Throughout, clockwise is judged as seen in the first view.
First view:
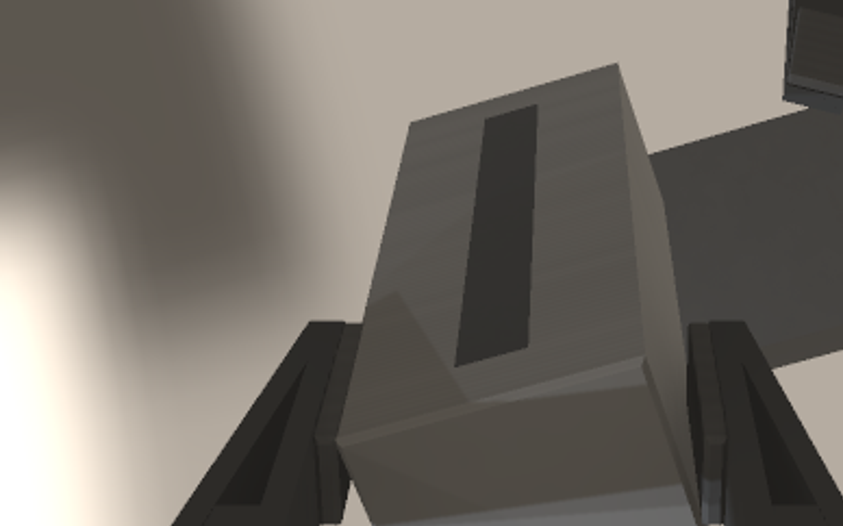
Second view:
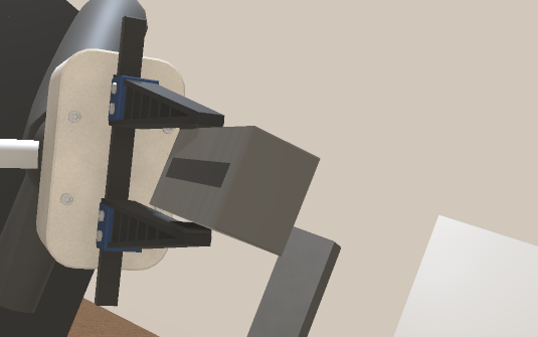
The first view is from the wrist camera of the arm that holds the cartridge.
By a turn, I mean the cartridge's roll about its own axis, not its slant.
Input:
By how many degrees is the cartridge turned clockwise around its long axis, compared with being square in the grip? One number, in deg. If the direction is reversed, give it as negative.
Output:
-17
